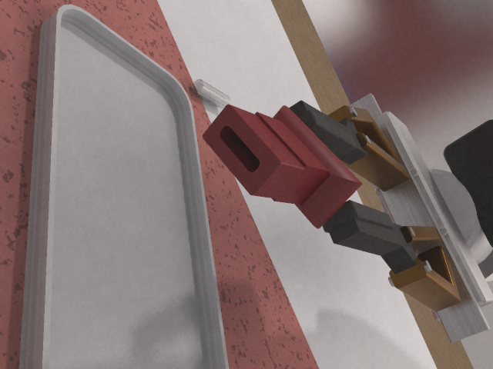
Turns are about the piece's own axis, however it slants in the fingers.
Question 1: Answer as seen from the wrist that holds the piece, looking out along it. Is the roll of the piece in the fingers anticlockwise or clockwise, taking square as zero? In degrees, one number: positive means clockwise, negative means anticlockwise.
18
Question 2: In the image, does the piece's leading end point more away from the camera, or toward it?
Toward
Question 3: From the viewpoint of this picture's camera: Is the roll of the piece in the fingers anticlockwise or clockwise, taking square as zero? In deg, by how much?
18° anticlockwise
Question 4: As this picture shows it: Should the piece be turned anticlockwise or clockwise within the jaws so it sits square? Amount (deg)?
18° clockwise
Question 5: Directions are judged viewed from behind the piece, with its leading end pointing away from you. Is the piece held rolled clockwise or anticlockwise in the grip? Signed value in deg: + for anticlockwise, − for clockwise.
-18
